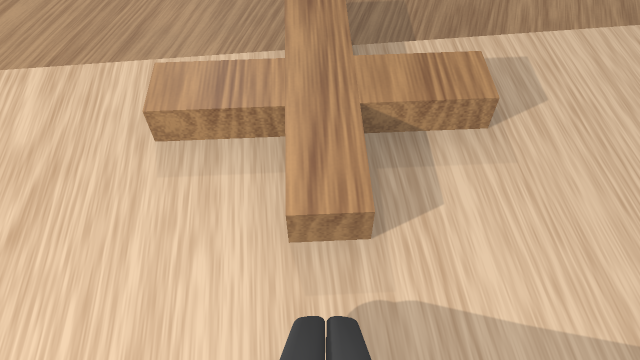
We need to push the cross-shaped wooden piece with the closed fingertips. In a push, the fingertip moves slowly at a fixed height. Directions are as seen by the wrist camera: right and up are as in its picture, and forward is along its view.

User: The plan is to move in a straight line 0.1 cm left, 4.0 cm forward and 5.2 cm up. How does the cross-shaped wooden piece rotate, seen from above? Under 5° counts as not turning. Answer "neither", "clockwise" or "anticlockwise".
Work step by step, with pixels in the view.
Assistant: The push goes from (325, 332) to (319, 90).
In the view, it goes mostly up.
The center of mass is at (320, 95).
The push's line passes through the center of mass.
Pushing up, through the center of mass, slides it with almost no turn.
Answer: neither
